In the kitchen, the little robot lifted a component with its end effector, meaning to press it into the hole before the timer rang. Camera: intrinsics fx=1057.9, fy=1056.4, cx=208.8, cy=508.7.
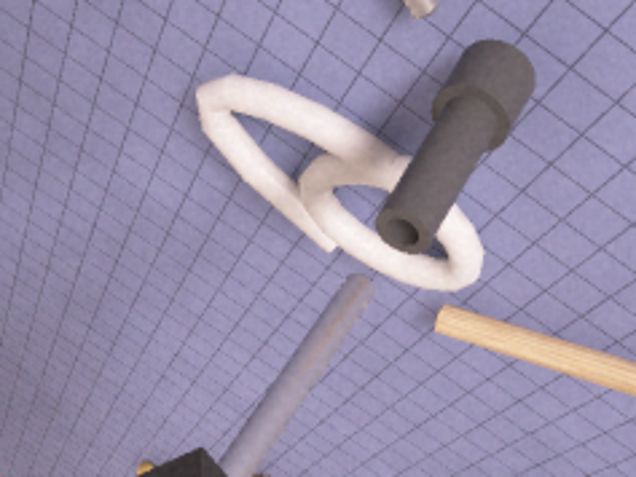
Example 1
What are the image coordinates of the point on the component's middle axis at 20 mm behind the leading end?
[297, 378]
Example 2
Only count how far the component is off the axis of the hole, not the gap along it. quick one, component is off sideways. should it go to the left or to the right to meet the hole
to the right
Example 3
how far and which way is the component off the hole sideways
1 mm left
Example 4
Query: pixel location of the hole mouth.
[402, 232]
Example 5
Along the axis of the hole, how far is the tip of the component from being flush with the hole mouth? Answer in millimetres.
11 mm
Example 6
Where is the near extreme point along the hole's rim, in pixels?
[408, 222]
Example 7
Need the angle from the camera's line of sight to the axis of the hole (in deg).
52
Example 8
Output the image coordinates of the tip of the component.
[362, 282]
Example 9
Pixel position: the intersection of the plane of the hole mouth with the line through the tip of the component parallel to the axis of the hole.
[394, 229]
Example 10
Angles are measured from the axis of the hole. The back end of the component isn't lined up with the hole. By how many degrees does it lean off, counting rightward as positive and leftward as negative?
-3°
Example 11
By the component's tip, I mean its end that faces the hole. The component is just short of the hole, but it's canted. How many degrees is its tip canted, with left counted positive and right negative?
-3°
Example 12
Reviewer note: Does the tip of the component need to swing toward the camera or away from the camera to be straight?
The tip needs to swing 3° toward the camera.
